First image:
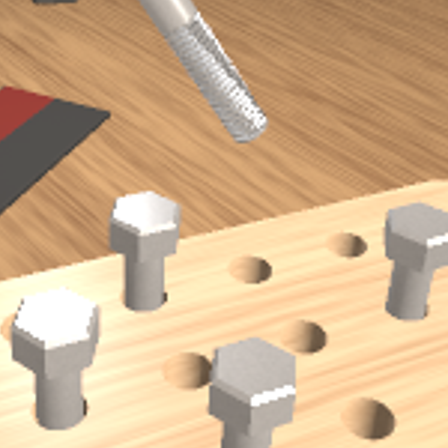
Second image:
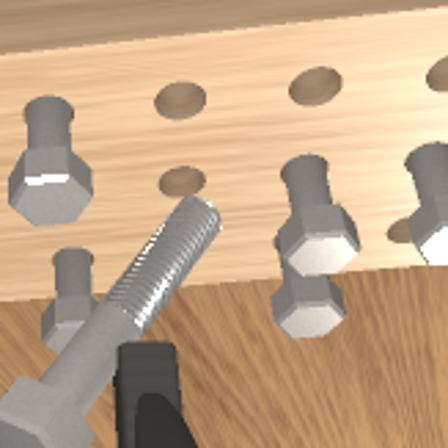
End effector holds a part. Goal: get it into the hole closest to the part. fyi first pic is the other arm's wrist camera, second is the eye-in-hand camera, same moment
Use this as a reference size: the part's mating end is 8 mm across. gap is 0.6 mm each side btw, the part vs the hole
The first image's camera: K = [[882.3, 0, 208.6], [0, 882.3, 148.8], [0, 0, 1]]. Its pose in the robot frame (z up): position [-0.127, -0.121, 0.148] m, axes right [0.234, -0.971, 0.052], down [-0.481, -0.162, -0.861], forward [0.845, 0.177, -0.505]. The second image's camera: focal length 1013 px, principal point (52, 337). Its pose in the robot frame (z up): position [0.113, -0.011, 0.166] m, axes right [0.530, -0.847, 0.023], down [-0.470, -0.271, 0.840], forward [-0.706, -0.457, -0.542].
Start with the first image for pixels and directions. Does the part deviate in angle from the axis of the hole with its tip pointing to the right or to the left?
right
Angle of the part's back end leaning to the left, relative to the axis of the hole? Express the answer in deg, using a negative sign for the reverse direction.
+33
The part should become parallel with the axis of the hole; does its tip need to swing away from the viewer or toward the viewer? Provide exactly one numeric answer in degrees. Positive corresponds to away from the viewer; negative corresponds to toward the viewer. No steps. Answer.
-6
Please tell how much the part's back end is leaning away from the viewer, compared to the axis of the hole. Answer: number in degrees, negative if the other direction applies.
-6
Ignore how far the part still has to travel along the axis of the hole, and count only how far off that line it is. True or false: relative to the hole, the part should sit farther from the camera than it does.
False
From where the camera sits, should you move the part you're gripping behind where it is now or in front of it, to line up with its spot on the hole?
In front
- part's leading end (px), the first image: (251, 130)
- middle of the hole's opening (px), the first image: (249, 269)
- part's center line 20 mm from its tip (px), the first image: (198, 50)
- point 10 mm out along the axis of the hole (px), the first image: (253, 230)
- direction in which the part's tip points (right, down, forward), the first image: [0.51, 0.72, 0.47]
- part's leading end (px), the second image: (199, 216)
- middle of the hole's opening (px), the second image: (180, 101)
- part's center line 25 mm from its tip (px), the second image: (123, 316)
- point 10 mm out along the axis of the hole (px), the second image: (185, 142)
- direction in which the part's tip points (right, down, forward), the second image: [0.52, -0.64, 0.57]
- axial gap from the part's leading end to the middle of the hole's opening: 30.3 mm
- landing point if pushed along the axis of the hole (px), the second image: (181, 79)
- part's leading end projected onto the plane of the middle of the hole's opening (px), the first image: (240, 255)
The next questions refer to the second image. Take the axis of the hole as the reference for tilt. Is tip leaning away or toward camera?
away
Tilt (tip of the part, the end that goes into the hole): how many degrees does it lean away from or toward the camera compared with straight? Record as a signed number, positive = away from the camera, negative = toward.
16°
